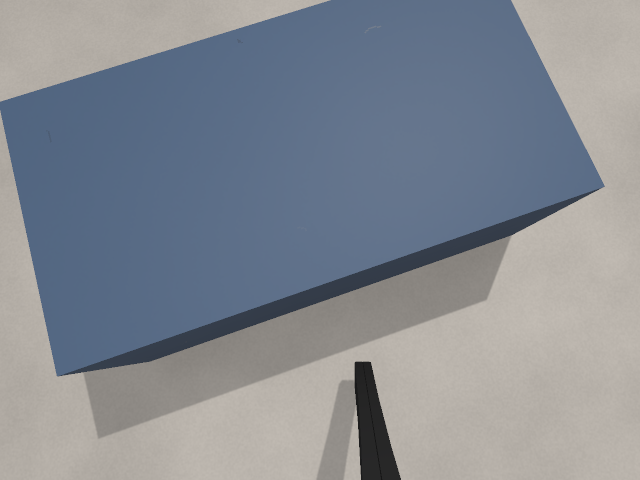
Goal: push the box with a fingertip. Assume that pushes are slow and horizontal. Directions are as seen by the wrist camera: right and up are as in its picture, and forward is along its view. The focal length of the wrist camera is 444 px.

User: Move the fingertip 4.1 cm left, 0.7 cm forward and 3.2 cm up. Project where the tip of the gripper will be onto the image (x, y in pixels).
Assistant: [213, 250]

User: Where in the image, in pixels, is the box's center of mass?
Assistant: [299, 180]

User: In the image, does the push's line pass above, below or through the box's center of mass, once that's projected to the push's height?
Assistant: Below it

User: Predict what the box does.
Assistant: It slides, and turns clockwise by about 25° (seen from above).

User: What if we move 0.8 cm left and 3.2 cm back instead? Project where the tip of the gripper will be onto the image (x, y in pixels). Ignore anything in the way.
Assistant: [338, 417]

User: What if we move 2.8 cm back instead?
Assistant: [375, 411]
